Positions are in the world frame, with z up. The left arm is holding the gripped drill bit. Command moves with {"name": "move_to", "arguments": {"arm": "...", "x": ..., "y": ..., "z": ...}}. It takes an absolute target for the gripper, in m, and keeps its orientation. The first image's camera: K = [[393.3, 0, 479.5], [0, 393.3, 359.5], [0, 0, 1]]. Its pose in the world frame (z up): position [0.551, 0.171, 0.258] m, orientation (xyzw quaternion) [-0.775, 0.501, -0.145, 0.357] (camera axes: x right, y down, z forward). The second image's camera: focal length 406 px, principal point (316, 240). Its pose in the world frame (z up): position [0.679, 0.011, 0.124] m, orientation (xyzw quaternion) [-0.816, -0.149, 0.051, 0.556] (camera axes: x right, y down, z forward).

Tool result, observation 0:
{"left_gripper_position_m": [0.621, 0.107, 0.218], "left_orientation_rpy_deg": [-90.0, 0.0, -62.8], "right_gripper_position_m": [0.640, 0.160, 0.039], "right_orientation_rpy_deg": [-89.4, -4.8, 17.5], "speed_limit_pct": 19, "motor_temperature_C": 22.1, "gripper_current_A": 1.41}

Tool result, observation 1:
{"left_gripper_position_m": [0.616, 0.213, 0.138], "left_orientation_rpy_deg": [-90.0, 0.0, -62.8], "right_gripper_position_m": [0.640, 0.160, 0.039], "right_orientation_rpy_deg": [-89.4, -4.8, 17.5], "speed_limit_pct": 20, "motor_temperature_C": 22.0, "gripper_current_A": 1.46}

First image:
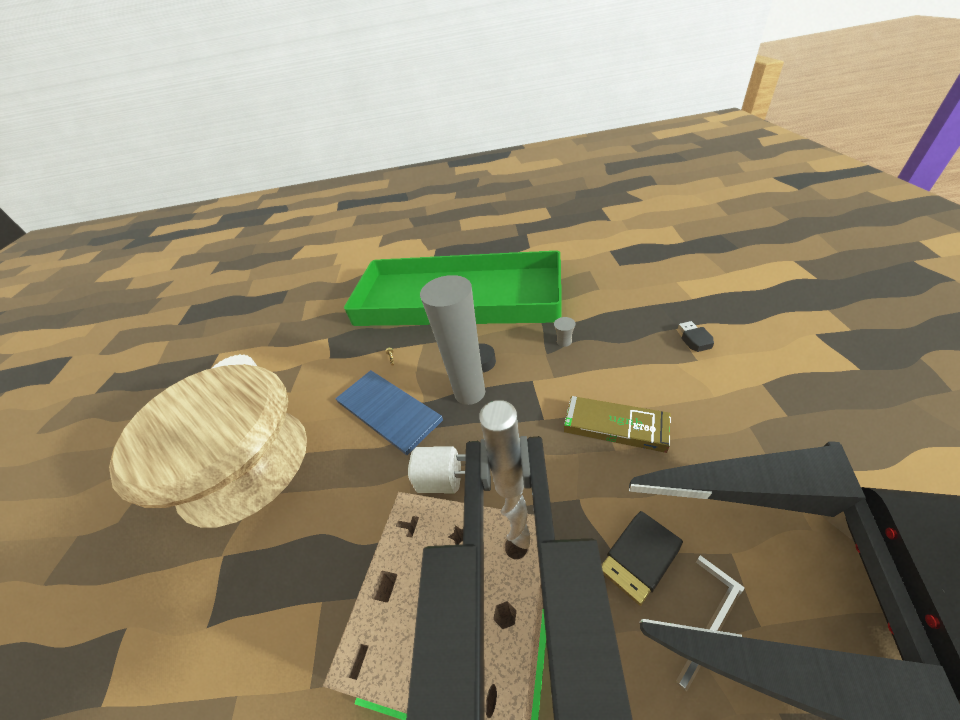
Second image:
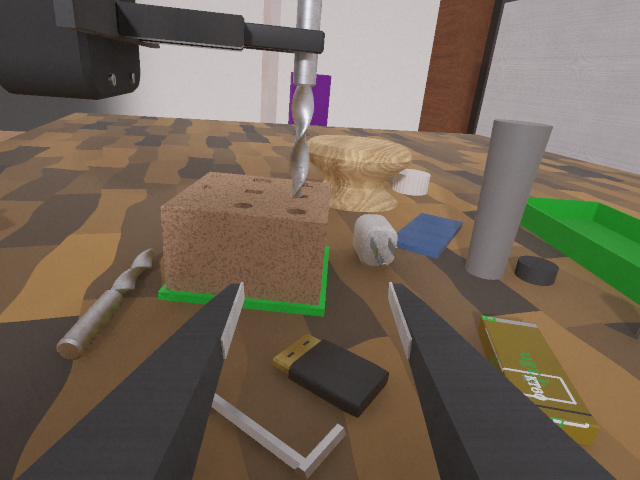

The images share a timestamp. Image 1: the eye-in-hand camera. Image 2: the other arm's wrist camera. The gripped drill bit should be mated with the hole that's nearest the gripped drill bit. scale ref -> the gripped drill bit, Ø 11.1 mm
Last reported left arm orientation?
[-90.0, 0.0, -62.8]
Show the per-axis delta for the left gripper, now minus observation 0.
[-0.005, 0.106, -0.080]
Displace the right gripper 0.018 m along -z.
{"name": "move_to", "arguments": {"arm": "right", "x": 0.640, "y": 0.160, "z": 0.021}}
